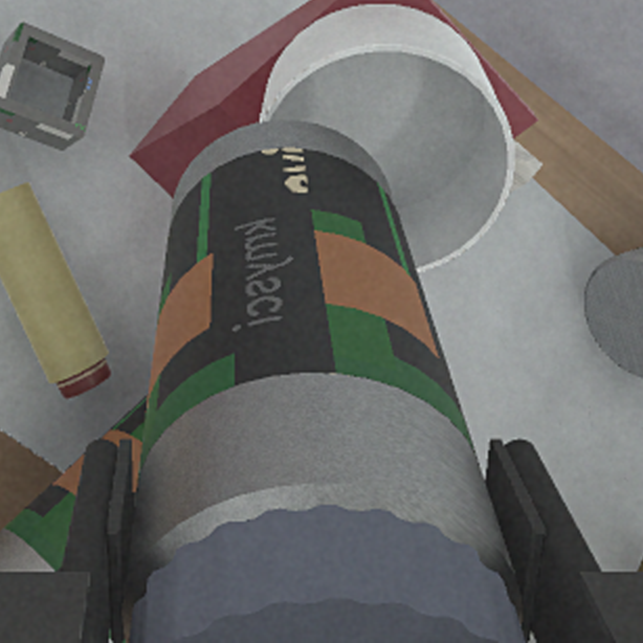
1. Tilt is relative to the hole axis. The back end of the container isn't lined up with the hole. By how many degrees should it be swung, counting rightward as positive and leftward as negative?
-6°

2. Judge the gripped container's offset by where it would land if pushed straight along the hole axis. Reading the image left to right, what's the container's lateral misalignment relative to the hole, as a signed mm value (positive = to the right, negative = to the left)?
-23 mm

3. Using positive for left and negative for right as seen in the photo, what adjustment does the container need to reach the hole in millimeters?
-23 mm

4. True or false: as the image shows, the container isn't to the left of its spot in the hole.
False

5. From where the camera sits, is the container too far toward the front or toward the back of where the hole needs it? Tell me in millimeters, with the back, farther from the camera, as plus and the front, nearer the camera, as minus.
+11 mm

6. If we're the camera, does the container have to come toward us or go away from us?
toward us

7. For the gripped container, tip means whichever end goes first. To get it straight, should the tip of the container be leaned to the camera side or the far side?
Lean it 3° to the far side.
